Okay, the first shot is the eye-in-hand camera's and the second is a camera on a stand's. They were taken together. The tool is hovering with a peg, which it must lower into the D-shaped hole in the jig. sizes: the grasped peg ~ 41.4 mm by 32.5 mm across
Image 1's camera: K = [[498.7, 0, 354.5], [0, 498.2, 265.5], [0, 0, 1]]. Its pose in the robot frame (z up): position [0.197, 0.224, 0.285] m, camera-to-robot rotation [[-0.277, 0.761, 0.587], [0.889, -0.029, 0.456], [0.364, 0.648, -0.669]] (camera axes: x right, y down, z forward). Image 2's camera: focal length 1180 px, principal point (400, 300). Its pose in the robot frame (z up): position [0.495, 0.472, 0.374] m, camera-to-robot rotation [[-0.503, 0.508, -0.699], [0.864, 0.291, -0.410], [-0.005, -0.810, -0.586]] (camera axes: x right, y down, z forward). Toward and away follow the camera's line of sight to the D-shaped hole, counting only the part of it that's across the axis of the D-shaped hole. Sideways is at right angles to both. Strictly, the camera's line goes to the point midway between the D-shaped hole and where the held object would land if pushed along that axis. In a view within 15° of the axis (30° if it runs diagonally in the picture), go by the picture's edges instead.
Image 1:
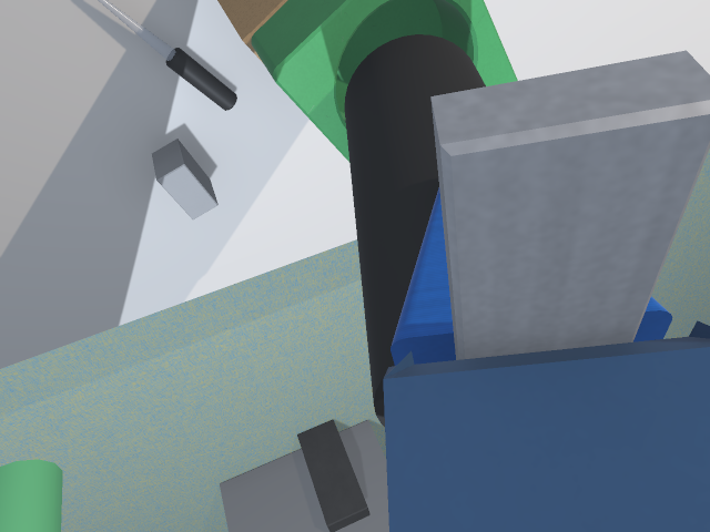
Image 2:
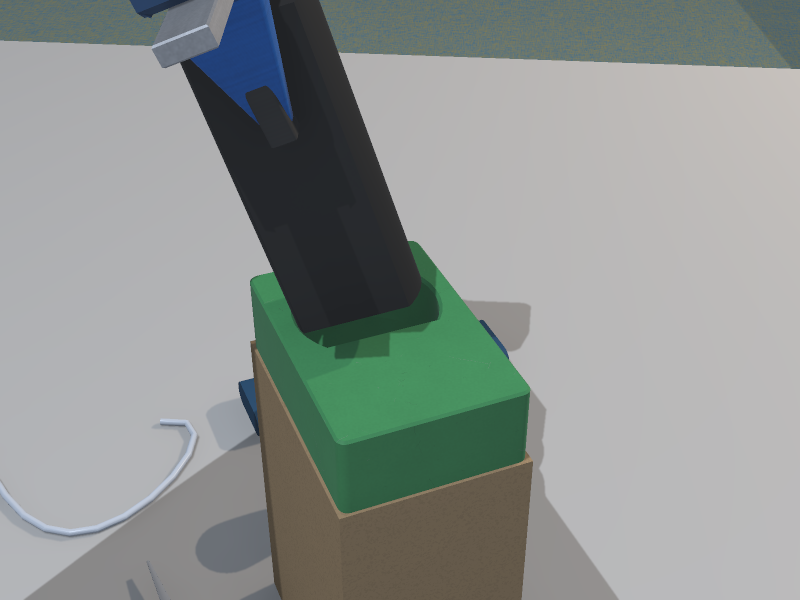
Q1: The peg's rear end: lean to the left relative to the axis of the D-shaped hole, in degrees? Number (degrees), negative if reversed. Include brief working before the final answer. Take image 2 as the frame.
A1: Tip at (358, 298)
50 mm back along its center line: (302, 161)
If it were straight, that would be at (353, 157)
The difference has a component of 52.0 px to the left
At about 3.47 px/mm, that's 52.0 / 3.47 = 15.0 mm
Its rear end leans asin(15.0 / 50) = 17° that way, so its tip points to the right
Answer: 17

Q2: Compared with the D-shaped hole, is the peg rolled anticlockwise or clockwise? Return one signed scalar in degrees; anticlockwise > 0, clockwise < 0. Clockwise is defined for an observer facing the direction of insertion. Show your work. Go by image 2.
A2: Across its tip, its midline runs from (296, 314) to (421, 282)
Matched to the D-shaped hole, that would run from (299, 328) to (416, 269)
So it's rolled about 23° clockwise
Answer: -23

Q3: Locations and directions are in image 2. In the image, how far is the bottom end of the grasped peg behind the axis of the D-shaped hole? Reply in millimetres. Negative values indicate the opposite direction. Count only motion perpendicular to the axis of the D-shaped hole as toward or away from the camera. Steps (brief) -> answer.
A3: Image 2: tip at (358, 298), D-shaped hole at (366, 306)
Image 1: tip at (412, 104), D-shaped hole at (408, 79)
Let g be the gap along the axis, d the offset away from image 2's camera, and s the offset to the right in image 2
s ≈ -2.6 mm
In image 2 it looks 2.5 mm out along the axis: 0.81 g + 0.59 d = 2.5
In image 1 it looks 5.9 mm out along the axis: 0.58 g - 0.69 d + 0.43 s = 5.9
Solving: g = 6.5 mm, d = -4.7 mm
Answer: -4.7

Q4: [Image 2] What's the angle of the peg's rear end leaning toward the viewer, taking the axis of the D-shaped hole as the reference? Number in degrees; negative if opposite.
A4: -4
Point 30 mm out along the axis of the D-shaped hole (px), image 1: (457, 123)
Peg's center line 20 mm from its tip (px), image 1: (423, 139)
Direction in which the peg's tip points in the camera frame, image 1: [-0.06, -0.71, 0.70]
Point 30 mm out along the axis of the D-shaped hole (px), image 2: (364, 226)
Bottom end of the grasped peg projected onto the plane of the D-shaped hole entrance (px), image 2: (358, 315)
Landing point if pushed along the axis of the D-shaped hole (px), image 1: (403, 95)

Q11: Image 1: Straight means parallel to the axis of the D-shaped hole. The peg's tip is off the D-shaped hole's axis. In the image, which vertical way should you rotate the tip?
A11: Down
